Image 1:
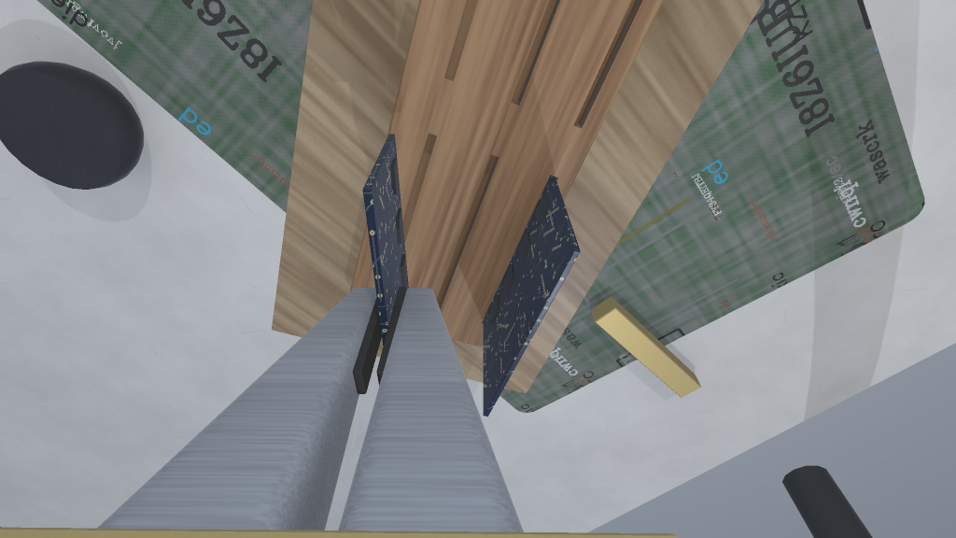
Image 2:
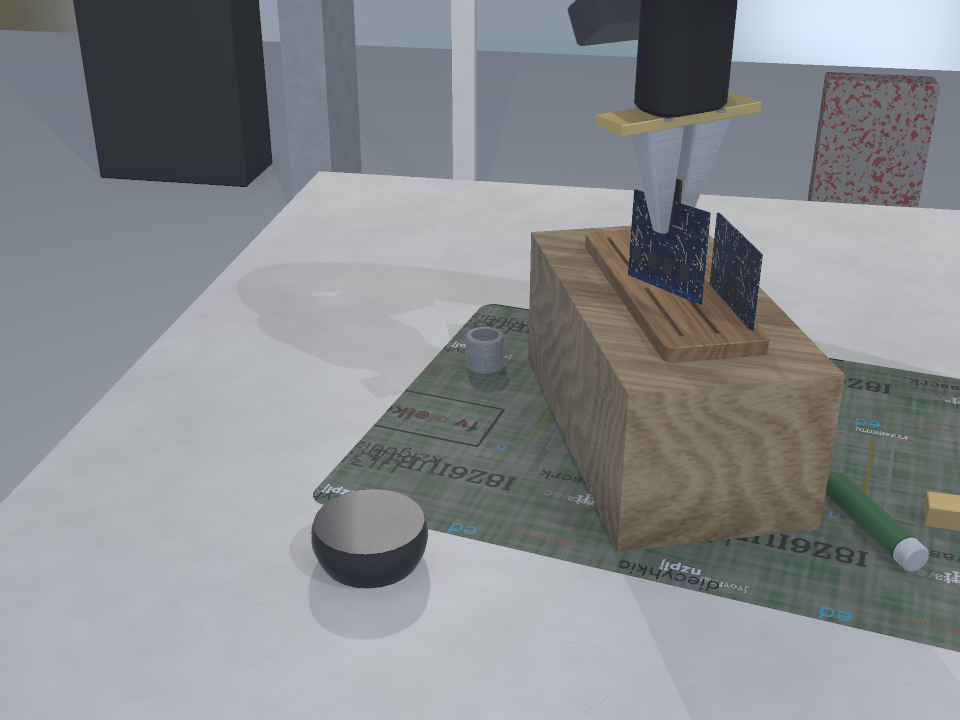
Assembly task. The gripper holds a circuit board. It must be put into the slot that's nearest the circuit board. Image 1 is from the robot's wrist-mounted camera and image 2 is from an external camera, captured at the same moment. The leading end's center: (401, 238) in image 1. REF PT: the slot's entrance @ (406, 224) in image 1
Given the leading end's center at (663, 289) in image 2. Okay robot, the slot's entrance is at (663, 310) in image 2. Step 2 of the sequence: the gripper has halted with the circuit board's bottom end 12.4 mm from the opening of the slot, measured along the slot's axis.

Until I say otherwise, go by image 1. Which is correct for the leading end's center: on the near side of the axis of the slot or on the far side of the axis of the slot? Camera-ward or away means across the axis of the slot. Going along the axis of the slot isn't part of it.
near side

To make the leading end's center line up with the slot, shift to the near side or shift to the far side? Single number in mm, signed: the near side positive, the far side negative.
-2

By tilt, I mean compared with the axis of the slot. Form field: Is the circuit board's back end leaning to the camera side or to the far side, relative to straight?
The back end leans 7° to the camera side.

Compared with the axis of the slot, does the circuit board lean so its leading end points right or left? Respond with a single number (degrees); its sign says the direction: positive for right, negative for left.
-3

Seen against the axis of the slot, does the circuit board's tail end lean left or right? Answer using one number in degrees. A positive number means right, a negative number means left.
+3

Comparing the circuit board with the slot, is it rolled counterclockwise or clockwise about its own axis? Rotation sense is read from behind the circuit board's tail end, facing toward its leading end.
counterclockwise

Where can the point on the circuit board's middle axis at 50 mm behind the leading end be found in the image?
(384, 332)

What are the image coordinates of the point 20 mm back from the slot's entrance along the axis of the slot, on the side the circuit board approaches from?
(396, 256)

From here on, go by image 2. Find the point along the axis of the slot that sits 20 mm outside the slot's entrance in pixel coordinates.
(665, 278)

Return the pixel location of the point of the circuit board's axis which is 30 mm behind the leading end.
(667, 236)

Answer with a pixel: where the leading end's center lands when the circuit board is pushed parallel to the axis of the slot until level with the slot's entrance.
(661, 309)

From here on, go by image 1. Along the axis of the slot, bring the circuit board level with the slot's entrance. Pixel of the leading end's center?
(407, 219)
